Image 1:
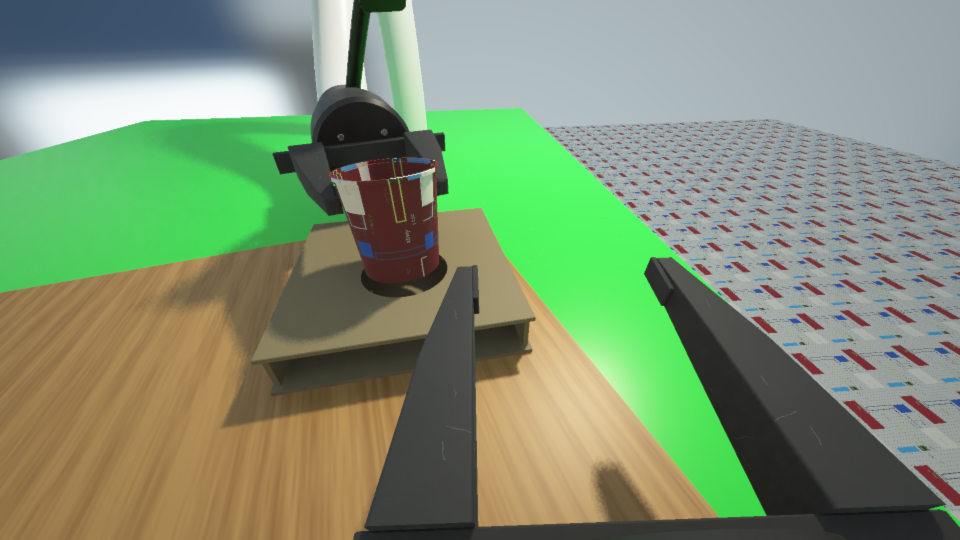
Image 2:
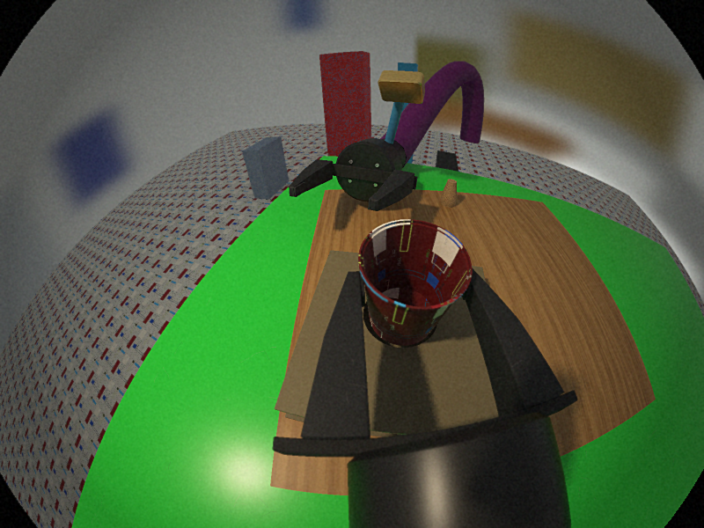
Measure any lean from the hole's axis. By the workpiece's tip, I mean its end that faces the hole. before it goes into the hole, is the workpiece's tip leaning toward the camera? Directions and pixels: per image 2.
no
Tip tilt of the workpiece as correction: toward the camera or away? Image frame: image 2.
As correction, the tip should be tilted 6.3° toward the camera.
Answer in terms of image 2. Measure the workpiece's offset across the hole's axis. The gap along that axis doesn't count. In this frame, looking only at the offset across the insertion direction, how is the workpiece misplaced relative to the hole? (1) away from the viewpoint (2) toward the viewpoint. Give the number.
2
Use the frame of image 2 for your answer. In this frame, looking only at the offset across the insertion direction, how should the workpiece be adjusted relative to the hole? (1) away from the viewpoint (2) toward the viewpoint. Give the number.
1
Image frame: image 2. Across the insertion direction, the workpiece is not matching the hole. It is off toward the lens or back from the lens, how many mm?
Toward the lens, 2.8 mm.
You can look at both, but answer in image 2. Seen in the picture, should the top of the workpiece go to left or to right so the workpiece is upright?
left
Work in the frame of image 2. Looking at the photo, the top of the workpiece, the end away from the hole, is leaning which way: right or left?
right
